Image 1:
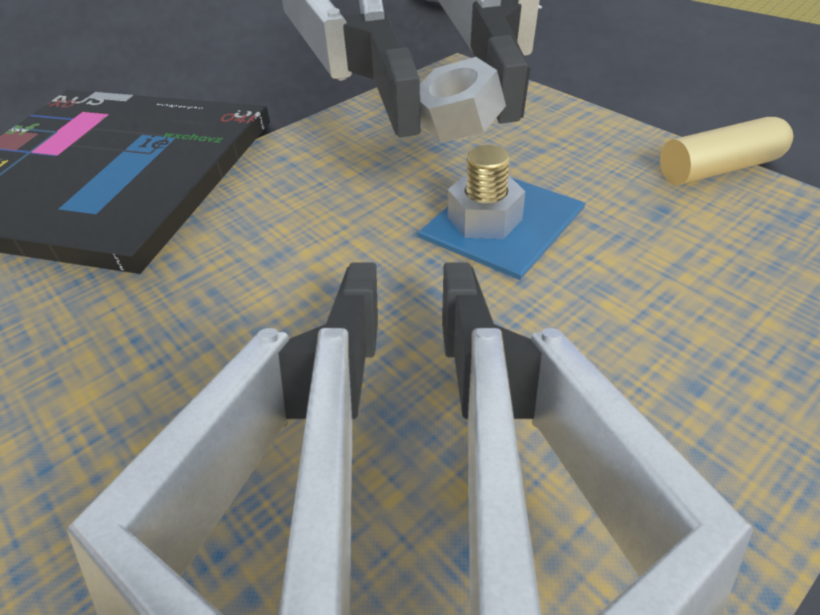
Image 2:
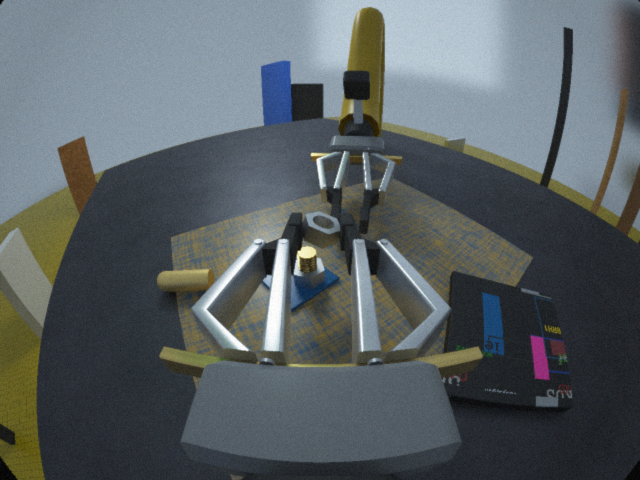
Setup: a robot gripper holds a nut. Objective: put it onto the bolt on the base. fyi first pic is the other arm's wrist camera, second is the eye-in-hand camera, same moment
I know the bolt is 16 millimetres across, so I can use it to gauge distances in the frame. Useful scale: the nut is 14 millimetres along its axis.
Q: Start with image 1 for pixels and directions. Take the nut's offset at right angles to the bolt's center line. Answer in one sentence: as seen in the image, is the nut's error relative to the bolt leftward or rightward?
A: Its error is leftward.
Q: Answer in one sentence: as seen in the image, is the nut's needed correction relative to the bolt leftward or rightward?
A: Its needed correction is rightward.
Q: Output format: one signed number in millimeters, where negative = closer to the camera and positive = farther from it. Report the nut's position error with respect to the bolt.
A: -1.9
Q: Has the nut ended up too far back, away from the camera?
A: No
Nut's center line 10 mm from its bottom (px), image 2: (322, 225)
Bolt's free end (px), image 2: (307, 252)
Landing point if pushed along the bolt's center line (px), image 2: (318, 252)
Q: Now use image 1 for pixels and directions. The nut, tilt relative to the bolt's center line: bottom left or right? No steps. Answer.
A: Right
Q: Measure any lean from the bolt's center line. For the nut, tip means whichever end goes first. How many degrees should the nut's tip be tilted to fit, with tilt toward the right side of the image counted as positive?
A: -16°
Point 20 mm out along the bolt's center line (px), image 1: (490, 103)
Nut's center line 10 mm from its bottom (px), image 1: (456, 91)
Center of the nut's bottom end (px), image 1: (464, 117)
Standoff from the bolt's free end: 15.8 mm
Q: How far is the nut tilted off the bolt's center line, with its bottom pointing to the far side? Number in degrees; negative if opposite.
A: 5
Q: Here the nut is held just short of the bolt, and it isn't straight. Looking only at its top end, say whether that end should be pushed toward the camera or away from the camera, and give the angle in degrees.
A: Away from the camera, 5°
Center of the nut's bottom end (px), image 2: (318, 236)
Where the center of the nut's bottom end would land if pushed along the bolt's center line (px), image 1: (463, 157)
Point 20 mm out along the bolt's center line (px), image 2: (306, 231)
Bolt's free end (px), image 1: (488, 155)
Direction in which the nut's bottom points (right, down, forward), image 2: [-0.29, 0.80, 0.53]
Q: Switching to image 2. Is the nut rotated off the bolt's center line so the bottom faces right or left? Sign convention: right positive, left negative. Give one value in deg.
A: -17
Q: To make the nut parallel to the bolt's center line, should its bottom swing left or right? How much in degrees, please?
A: 17 degrees right
